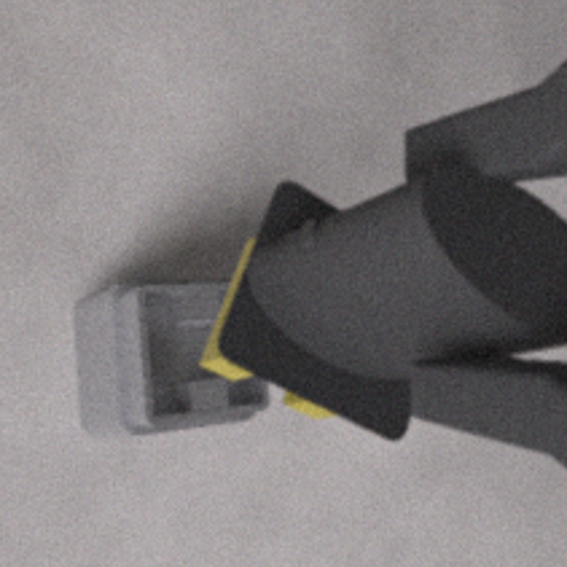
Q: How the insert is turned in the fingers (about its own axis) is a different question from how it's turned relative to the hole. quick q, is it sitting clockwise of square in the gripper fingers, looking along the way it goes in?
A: yes
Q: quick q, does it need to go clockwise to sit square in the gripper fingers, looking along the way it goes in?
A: no
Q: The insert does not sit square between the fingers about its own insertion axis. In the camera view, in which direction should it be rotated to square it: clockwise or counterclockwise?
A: Counterclockwise
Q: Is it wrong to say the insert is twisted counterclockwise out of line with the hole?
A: Yes
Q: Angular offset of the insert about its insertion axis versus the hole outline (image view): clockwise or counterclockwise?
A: clockwise
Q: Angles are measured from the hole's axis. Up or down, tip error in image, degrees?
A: Down 3°
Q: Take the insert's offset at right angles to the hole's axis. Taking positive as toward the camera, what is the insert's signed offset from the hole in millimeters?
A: +10 mm
